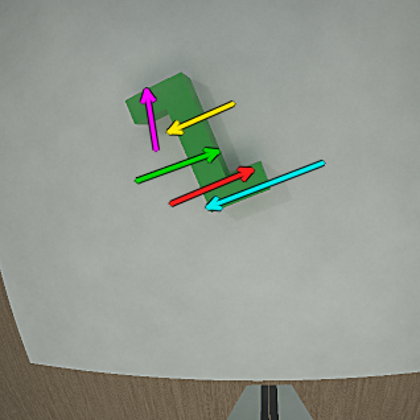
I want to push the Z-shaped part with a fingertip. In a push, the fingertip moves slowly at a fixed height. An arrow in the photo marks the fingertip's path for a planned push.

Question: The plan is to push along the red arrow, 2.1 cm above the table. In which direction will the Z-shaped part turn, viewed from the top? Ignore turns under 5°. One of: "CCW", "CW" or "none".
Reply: CCW

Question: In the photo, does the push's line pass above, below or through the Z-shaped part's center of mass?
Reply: Below it

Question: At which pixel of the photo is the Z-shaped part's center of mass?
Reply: [199, 141]

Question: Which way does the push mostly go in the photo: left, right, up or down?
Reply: right

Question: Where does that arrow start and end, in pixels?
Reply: From [171, 203] to [251, 170]
